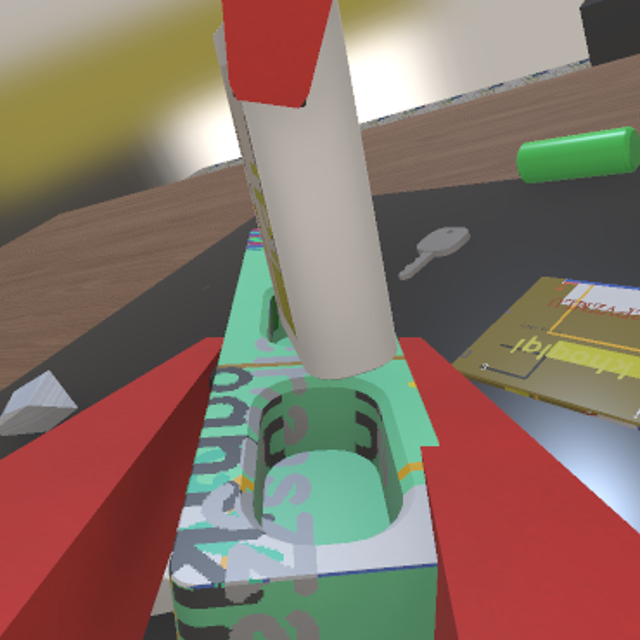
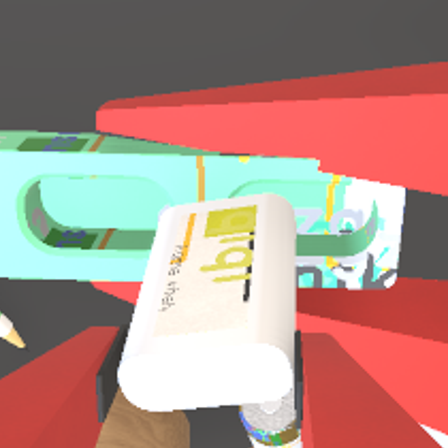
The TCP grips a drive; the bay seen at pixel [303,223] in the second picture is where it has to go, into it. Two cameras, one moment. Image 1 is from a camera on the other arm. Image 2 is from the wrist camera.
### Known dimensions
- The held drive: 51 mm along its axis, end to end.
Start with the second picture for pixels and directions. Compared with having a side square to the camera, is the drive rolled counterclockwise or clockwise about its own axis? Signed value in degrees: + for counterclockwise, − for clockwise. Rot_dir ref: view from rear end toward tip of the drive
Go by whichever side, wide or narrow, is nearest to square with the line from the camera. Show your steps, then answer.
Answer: Across its tip, its midline runs from [162, 233] to [295, 215]
Square to the camera, that would run from [159, 214] to [294, 234]
So it's rolled about 19° counterclockwise
Answer: 19
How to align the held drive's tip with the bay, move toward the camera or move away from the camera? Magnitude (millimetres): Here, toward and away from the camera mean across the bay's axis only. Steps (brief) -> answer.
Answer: The second picture: tip at [227, 224], bay at [303, 223]
The first picture: tip at [334, 334], bay at [324, 441]
Let g be the gap along the axis, d the offset away from the second picture's camera, and s the offset to the right in the second picture
s ≈ -18.6 mm
In the second picture it looks -0.6 mm out along the axis: 0.41 g + 0.91 d + 0.11 s = -0.6
In the first picture it looks 17.7 mm out along the axis: 0.82 g - 0.57 s = 17.7
Solving: g = 8.7 mm, d = -2.3 mm
Answer: Away, 2.3 mm
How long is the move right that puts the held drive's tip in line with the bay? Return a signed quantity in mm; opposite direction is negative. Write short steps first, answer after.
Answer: Tip at [227, 224], bay at [303, 223]
Gap along the axis ≈ 8.7 mm
Pushed straight in, it lands at [230, 210]
Its miss has a component of 74.2 px left
Scale that way ≈ 3.99 px/mm
Offset = 74.2 / 3.99 = 18.6 mm
Answer: 18.6
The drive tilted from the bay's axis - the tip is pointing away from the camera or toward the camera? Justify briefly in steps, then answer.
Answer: If it were straight, the drive would be seen about 25° from end-on
It's seen about 35° from end-on
Its rear end leans 35 - 25 = 10° away from the camera, so its tip points toward the camera
Answer: Toward
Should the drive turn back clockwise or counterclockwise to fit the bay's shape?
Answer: clockwise
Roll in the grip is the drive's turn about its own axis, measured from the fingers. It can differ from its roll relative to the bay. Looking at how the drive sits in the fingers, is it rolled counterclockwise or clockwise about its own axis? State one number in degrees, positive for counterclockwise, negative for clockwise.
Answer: 11
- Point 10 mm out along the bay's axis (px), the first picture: [322, 381]
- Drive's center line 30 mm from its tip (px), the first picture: [298, 162]
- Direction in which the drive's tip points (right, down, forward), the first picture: [0.17, 0.93, 0.33]
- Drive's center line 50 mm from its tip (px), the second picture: [205, 376]
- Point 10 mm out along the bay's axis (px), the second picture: [304, 240]
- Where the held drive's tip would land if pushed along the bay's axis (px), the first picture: [335, 379]
